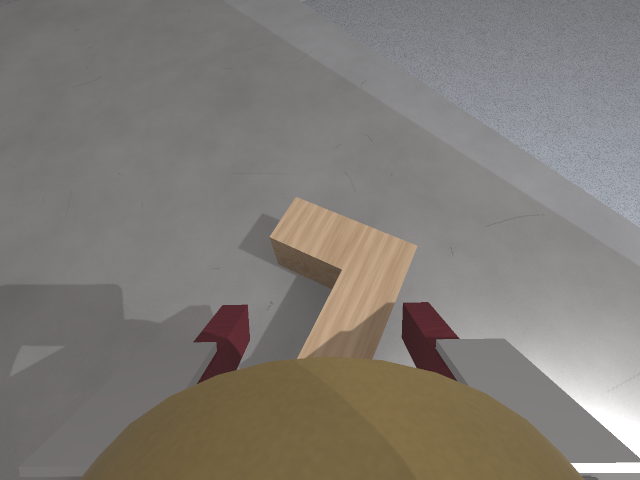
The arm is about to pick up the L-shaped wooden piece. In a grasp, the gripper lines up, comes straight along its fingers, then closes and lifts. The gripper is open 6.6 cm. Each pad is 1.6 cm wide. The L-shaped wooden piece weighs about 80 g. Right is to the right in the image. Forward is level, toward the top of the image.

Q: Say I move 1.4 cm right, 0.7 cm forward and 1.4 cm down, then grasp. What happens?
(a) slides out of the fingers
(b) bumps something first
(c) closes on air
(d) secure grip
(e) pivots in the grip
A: d

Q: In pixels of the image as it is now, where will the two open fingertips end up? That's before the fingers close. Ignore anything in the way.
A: (287, 313) and (422, 311)

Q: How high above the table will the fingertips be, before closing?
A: 2.0 cm

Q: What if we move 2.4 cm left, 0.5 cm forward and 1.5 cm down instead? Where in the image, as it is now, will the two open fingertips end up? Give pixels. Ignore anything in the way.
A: (208, 317) and (343, 315)

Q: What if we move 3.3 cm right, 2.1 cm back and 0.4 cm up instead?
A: (325, 370) and (494, 368)

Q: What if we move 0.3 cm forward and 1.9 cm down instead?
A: (258, 324) and (392, 323)

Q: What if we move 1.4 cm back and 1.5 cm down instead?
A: (254, 359) and (398, 358)

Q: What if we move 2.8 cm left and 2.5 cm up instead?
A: (159, 303) and (338, 301)

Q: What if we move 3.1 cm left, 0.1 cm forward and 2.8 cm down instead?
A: (202, 333) and (329, 331)
